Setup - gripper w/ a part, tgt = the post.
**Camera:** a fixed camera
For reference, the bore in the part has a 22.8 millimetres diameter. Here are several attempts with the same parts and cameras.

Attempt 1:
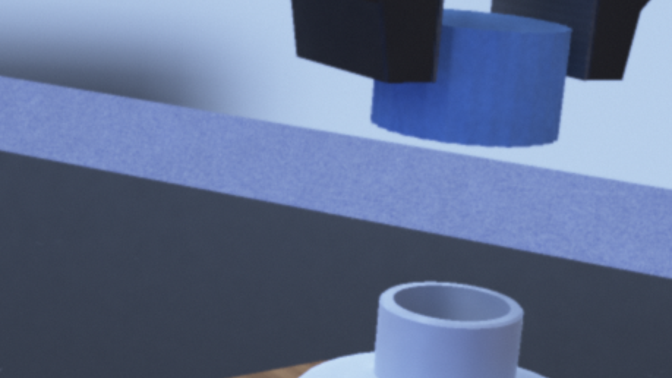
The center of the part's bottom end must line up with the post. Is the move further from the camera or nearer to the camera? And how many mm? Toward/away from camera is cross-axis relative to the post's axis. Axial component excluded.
1.7 mm further
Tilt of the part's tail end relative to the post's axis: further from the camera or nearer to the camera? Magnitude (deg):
0 degrees
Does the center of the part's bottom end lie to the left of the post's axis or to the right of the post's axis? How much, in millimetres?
0.8 mm left
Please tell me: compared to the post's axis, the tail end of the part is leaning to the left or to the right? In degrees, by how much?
0 degrees
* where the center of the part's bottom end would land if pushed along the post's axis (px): x=446, y=305

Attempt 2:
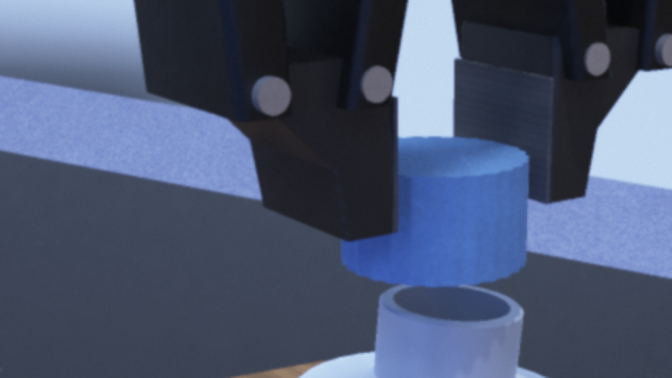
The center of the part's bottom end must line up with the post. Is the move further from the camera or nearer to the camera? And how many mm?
2.6 mm further
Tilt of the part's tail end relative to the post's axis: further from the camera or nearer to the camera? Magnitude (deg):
2 degrees nearer
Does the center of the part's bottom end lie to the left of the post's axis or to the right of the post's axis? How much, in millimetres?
3.4 mm left
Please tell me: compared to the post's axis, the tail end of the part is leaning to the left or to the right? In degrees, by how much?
5 degrees left
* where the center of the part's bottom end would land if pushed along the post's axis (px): x=428, y=305
